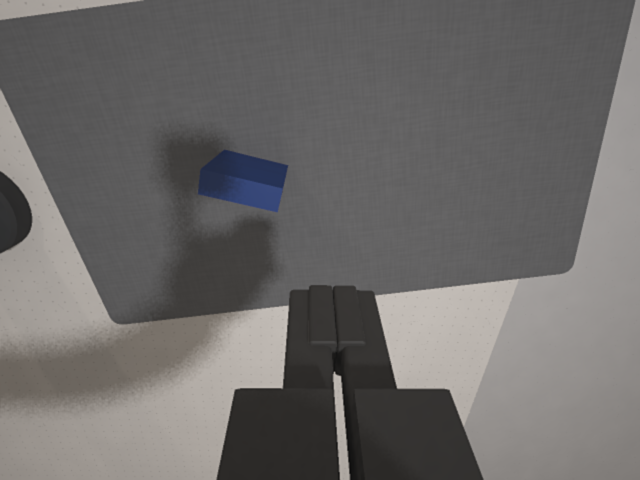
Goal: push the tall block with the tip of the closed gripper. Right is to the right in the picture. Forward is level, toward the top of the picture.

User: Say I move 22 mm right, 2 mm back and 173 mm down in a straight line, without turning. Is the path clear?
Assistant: Yes
